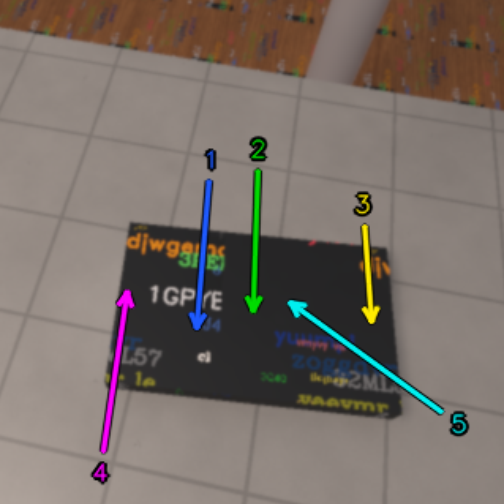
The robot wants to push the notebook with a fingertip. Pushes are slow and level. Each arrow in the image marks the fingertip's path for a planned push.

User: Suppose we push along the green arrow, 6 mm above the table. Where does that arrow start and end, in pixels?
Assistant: From [257, 171] to [253, 310]

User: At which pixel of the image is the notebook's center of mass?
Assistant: [252, 314]

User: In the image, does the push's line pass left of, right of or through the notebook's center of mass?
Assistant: Through it

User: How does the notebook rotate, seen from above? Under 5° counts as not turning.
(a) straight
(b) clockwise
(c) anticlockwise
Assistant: a
